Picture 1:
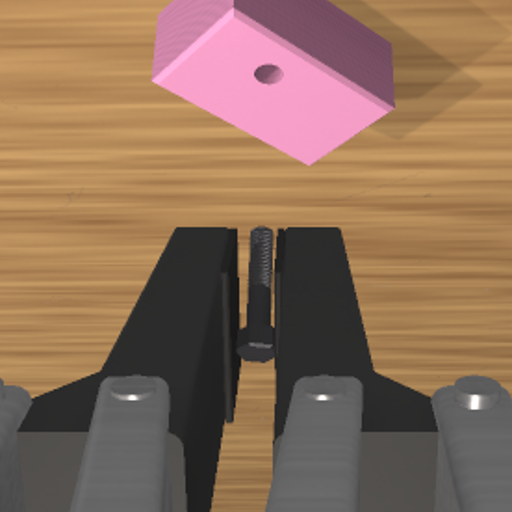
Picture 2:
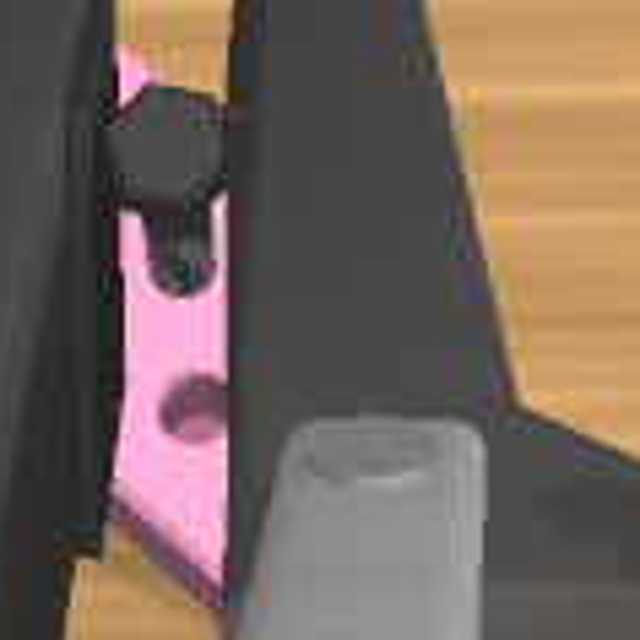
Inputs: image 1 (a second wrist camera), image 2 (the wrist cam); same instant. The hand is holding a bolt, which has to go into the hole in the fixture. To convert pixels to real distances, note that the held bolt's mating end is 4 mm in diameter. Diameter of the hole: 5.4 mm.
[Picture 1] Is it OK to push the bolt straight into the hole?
Yes. It's lined up and straight, so guide it straight in.
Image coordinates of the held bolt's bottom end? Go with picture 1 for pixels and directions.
x=261, y=232
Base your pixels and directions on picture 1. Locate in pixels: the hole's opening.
x=268, y=74
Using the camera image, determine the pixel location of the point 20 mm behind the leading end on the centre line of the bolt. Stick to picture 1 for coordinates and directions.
x=257, y=340
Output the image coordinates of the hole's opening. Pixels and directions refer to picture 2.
x=195, y=408
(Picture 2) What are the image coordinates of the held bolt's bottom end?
x=182, y=267
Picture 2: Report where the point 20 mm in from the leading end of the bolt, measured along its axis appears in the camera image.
x=170, y=157
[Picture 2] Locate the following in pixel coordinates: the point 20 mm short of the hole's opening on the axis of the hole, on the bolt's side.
x=183, y=331
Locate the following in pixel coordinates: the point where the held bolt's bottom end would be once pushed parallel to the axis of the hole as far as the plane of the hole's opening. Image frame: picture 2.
x=201, y=408
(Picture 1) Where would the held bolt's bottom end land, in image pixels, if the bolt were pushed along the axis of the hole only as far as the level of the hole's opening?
x=266, y=74
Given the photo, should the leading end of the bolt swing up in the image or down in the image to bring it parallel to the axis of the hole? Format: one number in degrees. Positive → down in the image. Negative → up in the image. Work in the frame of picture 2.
0
